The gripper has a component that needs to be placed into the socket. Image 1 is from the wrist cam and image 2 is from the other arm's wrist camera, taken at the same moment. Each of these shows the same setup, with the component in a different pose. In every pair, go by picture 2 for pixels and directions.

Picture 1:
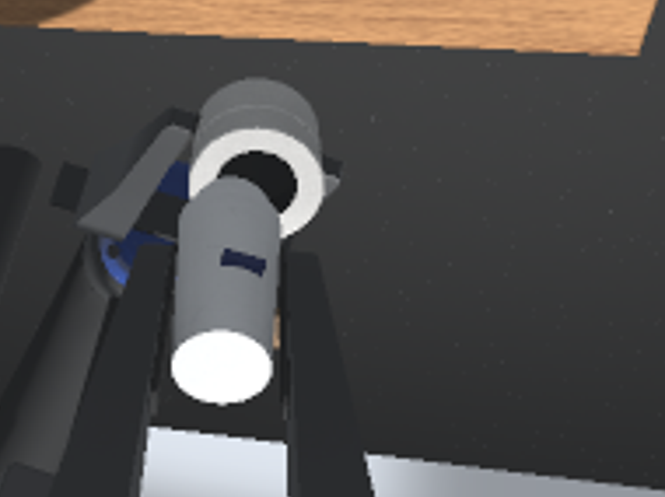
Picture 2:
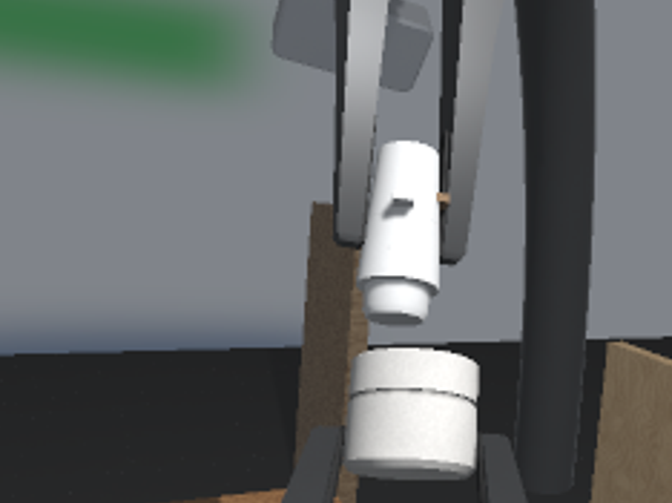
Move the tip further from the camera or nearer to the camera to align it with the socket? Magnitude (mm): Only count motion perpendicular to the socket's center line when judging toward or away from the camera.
nearer, 0.8 mm
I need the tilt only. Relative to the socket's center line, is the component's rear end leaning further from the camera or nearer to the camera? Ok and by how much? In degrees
nearer, 2.9 degrees
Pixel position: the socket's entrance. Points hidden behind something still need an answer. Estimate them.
[415, 364]

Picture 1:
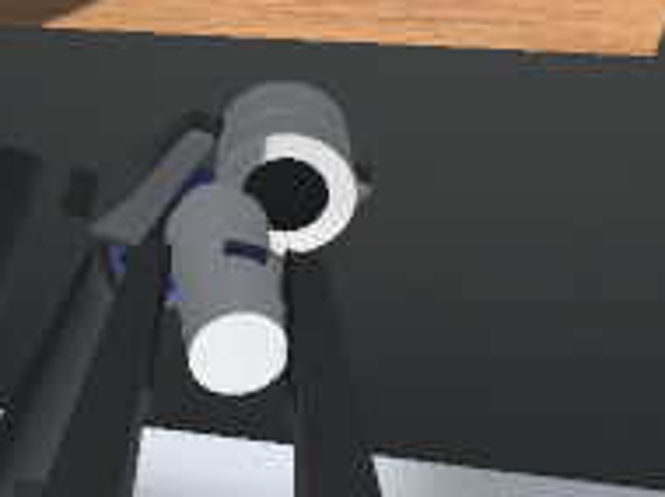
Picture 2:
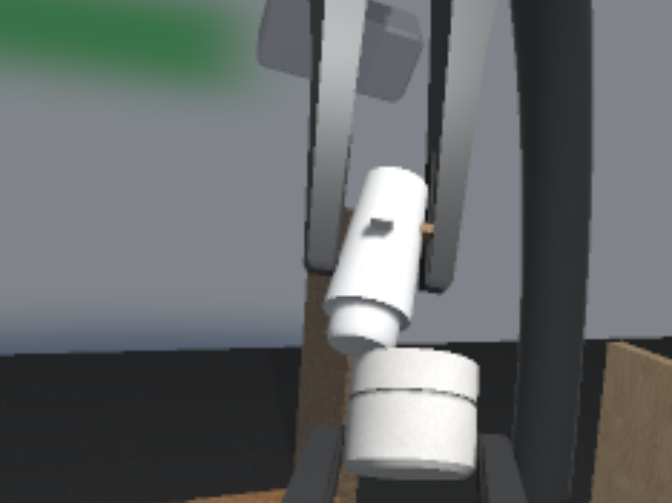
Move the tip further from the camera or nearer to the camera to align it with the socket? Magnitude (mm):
further, 7.4 mm
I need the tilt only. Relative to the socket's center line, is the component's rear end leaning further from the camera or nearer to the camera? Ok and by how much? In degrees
further, 5.3 degrees
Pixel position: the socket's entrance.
[415, 364]
